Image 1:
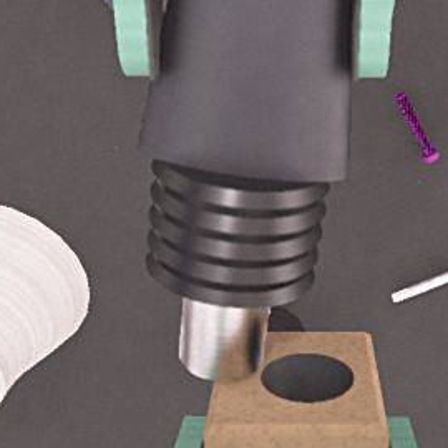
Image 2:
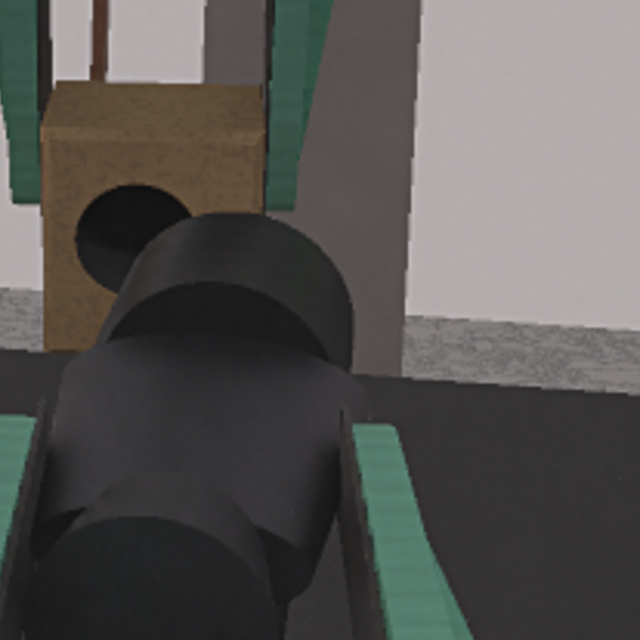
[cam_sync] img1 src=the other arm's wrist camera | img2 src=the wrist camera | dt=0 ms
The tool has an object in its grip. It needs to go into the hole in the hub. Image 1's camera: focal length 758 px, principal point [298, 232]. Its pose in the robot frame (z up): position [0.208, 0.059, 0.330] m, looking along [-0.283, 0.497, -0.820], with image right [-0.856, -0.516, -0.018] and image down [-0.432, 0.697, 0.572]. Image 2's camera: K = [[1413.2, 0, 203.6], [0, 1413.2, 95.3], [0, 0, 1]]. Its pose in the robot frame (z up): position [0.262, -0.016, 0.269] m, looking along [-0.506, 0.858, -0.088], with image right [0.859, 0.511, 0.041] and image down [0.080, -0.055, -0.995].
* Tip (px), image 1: [220, 357]
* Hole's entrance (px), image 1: [307, 376]
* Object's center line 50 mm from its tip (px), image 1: [251, 92]
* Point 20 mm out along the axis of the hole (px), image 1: [308, 276]
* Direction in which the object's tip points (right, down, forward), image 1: [-0.14, 0.90, 0.41]
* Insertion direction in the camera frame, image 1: [-0.01, 0.94, 0.35]
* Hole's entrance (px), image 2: [136, 241]
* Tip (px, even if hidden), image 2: [252, 263]
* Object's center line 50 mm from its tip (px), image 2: [201, 445]
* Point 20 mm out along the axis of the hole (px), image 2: [128, 309]
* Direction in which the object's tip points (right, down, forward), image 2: [0.14, -0.26, 0.96]
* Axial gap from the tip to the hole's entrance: 2.9 mm
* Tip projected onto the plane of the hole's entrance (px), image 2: [251, 254]
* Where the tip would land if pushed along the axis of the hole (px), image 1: [221, 371]
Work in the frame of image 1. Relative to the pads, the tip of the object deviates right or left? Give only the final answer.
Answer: Left
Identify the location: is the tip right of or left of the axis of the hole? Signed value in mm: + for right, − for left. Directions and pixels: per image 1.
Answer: -15.9
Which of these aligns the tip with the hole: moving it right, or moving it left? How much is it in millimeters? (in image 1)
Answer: Right, 15.9 mm
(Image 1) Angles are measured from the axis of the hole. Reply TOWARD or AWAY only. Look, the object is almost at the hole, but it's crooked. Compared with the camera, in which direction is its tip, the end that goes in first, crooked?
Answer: AWAY
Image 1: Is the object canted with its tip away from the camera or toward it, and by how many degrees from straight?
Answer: Tip away from the camera, 4°
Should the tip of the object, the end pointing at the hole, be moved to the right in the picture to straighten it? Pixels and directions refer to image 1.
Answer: Yes
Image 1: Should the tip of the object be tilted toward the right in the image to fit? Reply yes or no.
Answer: yes
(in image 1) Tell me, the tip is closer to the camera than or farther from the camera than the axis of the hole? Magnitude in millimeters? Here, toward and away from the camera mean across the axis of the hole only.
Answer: Farther, 2.4 mm
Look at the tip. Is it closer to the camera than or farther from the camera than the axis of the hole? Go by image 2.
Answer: Farther
